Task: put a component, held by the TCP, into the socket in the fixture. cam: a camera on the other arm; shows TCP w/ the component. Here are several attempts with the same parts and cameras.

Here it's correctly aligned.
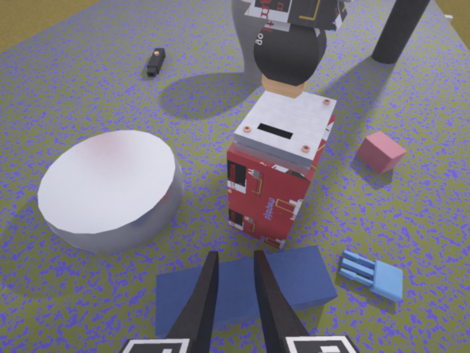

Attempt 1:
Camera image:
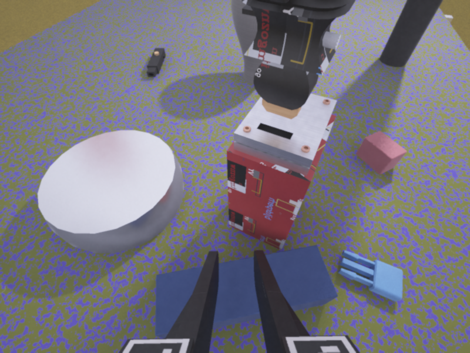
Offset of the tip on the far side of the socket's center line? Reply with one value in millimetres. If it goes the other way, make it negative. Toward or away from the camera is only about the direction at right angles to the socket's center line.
4.2

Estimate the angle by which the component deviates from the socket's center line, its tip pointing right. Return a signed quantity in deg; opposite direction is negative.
1.3

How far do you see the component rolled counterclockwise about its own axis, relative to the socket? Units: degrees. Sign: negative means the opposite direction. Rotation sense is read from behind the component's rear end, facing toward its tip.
-2.1

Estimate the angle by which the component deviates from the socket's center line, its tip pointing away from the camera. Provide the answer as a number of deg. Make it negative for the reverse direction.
4.8

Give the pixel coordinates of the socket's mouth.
[274, 130]

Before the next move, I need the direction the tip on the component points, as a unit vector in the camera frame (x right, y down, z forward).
[0.04, 0.55, 0.83]

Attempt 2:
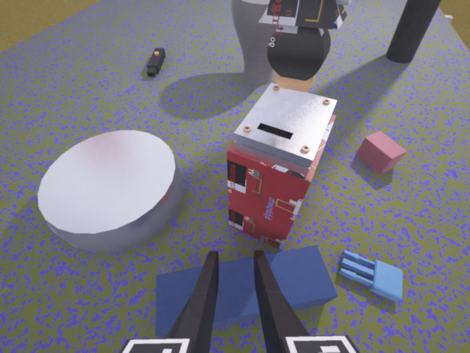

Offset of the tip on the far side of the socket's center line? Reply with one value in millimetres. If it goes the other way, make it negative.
16.8

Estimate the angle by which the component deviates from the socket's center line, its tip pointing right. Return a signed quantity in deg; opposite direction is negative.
4.6

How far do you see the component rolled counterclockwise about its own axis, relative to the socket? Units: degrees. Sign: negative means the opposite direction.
-0.5

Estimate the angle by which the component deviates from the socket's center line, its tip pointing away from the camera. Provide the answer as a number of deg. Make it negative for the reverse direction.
-1.6

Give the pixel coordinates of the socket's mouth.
[274, 130]

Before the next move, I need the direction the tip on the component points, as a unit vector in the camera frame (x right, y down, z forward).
[0.07, 0.65, 0.76]

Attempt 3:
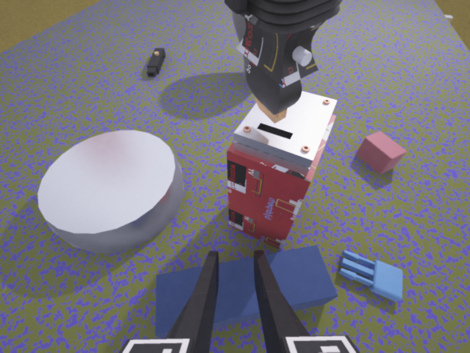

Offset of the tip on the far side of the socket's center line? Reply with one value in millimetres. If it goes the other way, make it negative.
4.8

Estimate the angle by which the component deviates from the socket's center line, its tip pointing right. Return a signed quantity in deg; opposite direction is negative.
2.0

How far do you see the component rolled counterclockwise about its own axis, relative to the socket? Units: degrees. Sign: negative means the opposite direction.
-30.8

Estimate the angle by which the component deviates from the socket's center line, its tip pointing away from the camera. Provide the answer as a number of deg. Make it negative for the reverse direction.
7.0

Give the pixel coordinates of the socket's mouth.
[274, 130]

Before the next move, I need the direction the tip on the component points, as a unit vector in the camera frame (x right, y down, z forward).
[0.05, 0.52, 0.85]

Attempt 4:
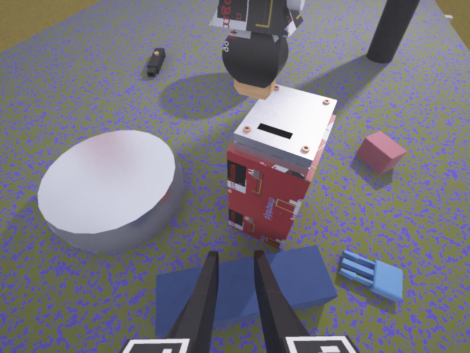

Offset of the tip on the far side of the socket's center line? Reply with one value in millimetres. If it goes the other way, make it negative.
4.1

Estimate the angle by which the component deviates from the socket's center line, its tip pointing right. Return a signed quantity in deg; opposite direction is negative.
2.3

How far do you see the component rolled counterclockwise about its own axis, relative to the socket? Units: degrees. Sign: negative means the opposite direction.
0.0

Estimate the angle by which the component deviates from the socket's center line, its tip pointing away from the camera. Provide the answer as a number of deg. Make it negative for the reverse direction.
-1.4

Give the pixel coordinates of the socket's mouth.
[274, 130]

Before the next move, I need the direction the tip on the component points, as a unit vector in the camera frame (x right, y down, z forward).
[0.03, 0.64, 0.77]

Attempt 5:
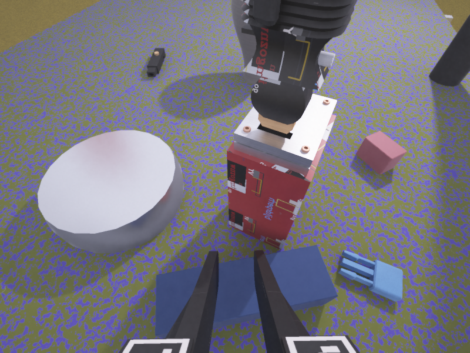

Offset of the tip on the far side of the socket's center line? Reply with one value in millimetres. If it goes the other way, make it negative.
0.1

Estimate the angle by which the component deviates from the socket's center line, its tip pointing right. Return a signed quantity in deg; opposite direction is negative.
-0.2

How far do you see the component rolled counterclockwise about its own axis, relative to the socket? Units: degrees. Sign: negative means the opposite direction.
0.0

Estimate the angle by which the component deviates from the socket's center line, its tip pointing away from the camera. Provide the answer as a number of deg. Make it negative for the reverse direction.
0.3

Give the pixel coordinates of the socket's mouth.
[274, 130]

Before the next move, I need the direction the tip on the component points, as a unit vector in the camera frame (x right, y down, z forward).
[-0.01, 0.61, 0.79]

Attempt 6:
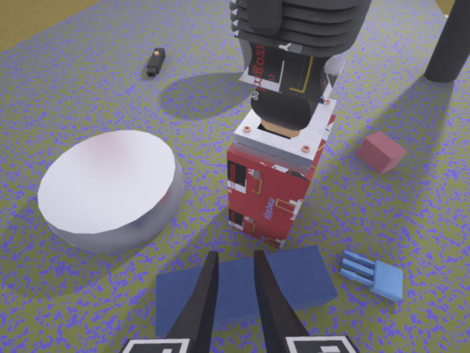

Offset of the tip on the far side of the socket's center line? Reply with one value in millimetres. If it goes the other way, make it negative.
-8.9

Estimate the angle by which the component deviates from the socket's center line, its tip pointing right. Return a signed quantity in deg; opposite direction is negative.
2.3

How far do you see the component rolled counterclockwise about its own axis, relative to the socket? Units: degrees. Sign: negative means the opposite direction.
-1.0

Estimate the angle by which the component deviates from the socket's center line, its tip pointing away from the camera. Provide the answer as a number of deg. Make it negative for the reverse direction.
10.2

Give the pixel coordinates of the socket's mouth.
[274, 130]

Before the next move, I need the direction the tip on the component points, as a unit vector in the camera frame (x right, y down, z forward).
[0.08, 0.48, 0.88]

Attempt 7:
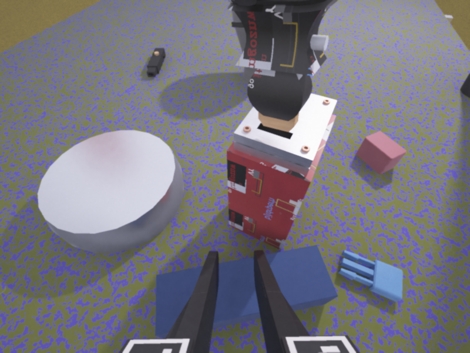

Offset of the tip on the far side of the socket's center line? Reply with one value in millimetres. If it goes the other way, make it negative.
-4.6

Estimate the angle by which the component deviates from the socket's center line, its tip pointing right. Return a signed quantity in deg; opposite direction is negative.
6.8

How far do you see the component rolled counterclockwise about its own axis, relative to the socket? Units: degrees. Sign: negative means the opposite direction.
-3.7

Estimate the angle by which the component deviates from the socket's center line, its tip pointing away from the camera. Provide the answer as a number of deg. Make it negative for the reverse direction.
-5.5

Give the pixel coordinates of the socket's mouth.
[274, 130]

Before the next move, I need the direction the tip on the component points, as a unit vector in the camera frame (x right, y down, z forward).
[0.09, 0.70, 0.71]
